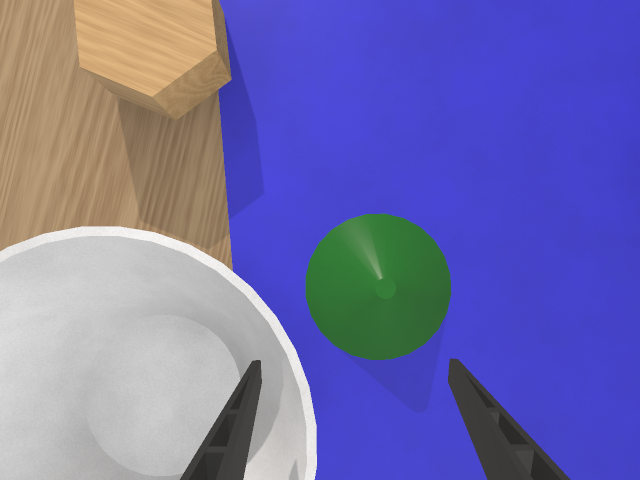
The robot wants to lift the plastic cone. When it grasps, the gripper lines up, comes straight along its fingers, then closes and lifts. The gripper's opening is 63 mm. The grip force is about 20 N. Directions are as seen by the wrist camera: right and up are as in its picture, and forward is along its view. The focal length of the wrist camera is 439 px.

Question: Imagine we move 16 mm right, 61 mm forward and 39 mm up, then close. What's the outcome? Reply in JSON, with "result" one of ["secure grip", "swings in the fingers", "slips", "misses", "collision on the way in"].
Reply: {"result": "slips"}

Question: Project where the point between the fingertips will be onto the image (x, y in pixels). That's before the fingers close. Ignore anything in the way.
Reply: (378, 250)

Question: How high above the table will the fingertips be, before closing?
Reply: 18 mm

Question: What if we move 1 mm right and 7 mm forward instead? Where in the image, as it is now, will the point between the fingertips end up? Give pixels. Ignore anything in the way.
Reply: (354, 364)

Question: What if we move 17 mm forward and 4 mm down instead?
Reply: (351, 367)

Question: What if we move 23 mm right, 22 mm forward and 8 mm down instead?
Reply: (409, 376)

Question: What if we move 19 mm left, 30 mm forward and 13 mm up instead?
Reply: (302, 316)

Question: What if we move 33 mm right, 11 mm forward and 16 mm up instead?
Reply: (443, 317)

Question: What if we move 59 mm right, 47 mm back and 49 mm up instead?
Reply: (628, 218)

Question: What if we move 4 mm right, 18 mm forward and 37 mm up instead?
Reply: (360, 257)
